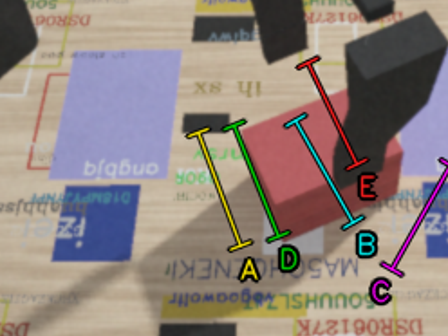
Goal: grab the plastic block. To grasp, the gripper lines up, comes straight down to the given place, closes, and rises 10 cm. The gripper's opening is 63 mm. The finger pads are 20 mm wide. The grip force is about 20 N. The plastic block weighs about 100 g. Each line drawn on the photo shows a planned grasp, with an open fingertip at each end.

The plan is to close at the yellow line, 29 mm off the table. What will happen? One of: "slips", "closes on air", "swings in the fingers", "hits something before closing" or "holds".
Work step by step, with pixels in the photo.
Open fingertips: [198, 132] and [240, 245]
Way in: clear.
Between the pads: nothing. They close 8 mm to the side of it.
Answer: closes on air
